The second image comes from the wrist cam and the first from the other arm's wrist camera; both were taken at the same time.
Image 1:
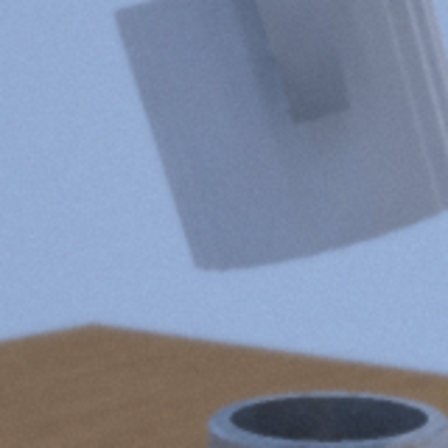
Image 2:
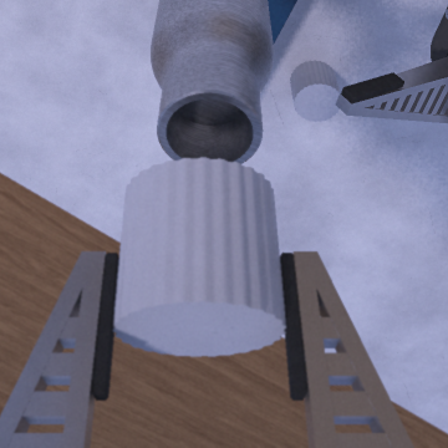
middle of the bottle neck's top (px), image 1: (330, 417)
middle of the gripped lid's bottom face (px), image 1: (338, 222)
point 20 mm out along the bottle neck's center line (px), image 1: (331, 208)
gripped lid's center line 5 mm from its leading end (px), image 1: (323, 171)
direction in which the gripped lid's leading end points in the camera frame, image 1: [0.25, 0.93, 0.28]
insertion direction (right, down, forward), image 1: [-0.03, 0.98, 0.20]
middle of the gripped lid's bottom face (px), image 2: (199, 195)
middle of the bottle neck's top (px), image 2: (209, 133)
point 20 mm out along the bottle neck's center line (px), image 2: (207, 205)
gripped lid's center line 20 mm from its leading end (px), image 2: (199, 307)
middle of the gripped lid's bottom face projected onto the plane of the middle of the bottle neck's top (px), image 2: (202, 130)
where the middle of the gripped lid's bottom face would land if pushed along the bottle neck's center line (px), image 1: (337, 413)
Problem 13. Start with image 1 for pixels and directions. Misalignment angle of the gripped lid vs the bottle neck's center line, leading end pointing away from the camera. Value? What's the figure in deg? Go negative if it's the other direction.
3
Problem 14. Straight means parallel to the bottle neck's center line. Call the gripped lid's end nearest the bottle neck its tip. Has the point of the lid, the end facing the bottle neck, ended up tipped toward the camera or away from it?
Away from it
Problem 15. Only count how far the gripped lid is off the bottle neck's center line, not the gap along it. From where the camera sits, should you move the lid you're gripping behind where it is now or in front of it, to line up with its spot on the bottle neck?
In front
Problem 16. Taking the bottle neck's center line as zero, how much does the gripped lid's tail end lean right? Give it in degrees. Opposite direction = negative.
-16
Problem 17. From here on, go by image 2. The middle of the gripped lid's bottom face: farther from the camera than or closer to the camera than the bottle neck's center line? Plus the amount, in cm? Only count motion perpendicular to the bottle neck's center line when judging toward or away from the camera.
closer, 0.1 cm
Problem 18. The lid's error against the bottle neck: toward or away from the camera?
Toward
